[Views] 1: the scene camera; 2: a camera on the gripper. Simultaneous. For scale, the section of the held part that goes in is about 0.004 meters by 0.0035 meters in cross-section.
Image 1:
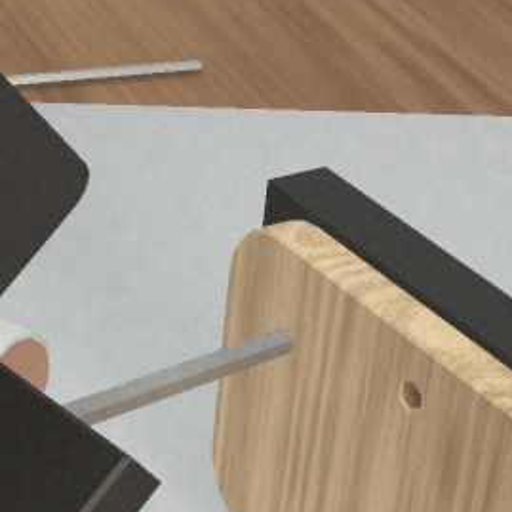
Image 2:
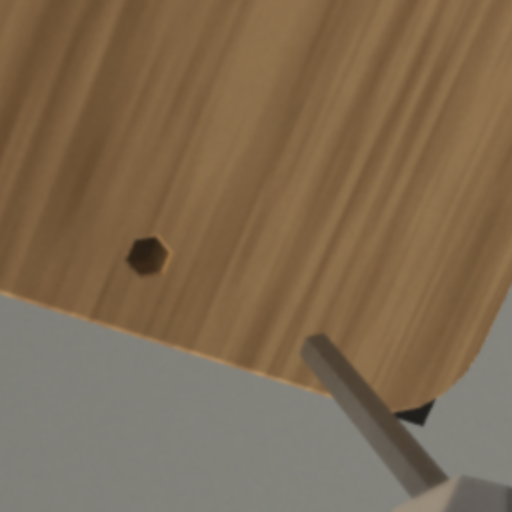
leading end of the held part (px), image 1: [285, 340]
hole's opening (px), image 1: [410, 396]
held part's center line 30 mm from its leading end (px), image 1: [116, 401]
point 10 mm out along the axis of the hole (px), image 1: [353, 415]
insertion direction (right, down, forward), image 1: [0.75, -0.26, 0.60]
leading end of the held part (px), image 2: [316, 349]
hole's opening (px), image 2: [148, 256]
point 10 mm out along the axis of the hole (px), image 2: [178, 286]
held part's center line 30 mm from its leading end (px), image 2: [411, 464]
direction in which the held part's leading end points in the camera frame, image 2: [-0.41, -0.40, 0.82]
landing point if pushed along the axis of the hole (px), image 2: [286, 321]
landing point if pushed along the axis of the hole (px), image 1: [335, 325]

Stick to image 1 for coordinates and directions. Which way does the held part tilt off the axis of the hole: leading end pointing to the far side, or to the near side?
far side

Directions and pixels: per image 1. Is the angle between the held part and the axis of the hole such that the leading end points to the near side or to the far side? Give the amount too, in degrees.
far side, 6°

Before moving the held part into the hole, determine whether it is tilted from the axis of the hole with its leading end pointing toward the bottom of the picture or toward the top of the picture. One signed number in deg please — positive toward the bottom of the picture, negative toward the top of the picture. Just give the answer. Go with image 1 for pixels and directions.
-3

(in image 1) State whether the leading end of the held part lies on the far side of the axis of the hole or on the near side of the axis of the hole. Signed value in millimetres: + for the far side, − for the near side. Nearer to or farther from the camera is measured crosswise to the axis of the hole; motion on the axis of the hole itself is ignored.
12.2

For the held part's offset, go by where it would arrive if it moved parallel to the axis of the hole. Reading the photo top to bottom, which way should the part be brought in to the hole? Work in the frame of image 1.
Toward the bottom

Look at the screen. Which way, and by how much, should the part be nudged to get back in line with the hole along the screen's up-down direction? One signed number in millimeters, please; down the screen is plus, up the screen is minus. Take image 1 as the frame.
+12.7 mm

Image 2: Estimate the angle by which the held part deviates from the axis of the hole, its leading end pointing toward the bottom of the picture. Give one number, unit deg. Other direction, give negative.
1

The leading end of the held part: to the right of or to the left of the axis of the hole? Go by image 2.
right
